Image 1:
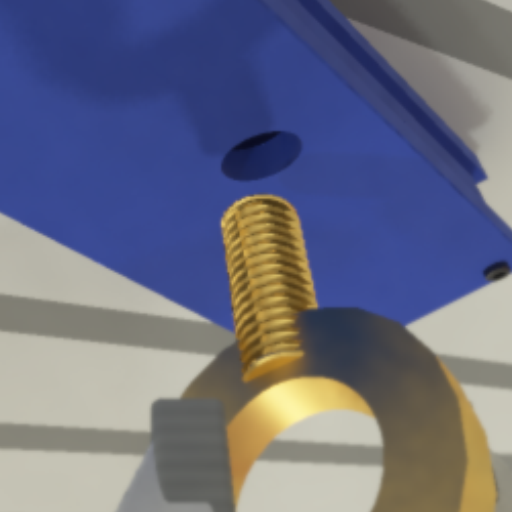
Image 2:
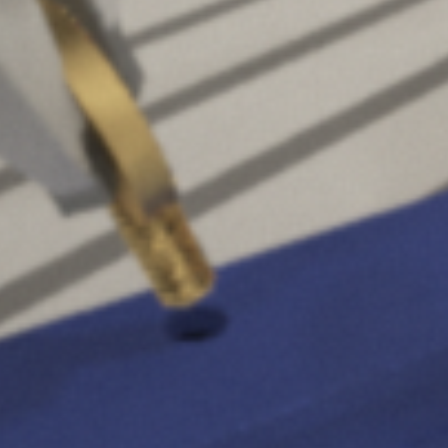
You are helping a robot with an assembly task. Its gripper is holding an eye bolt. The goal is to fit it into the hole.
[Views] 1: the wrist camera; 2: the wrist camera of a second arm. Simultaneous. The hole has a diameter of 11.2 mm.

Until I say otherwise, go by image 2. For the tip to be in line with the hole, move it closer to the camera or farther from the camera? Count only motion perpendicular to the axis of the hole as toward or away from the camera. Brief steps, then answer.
Image 2: tip at (187, 286), hole at (194, 323)
Image 1: tip at (259, 221), hole at (261, 156)
Let g be the gap along the axis, d the offset away from image 2's camera, and s the offset to the right in image 2
s ≈ -0.6 mm
In image 2 it looks 5.9 mm out along the axis: 0.86 g + 0.52 d = 5.9
In image 1 it looks -3.1 mm across the axis (right is positive): 0.99 d - 0.12 s = -3.1
Solving: g = 8.8 mm, d = -3.2 mm
Final answer: farther
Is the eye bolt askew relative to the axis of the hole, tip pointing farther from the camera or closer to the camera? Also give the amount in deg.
10 degrees farther
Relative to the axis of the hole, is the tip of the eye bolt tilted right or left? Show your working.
Tip at (187, 286)
30 mm back along its center line: (107, 143)
If it were straight, that would be at (170, 112)
The difference has a component of 65.0 px left
At about 6.81 px/mm, that's 65.0 / 6.81 = 9.5 mm
Its rear end leans asin(9.5 / 30) = 18° that way, so its tip points right
Final answer: right
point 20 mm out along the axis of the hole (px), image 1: (316, 298)
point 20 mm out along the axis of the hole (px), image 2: (184, 215)
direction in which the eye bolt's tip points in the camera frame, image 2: [0.34, 0.75, 0.56]
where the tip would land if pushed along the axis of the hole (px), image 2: (192, 334)
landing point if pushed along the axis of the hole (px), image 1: (238, 161)
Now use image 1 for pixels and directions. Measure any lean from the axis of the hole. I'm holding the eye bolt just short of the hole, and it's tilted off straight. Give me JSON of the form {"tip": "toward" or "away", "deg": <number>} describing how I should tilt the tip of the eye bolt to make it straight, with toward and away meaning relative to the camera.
{"tip": "toward", "deg": 20}
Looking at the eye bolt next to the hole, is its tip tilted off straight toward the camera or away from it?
Its tip is tilted off away from the camera.
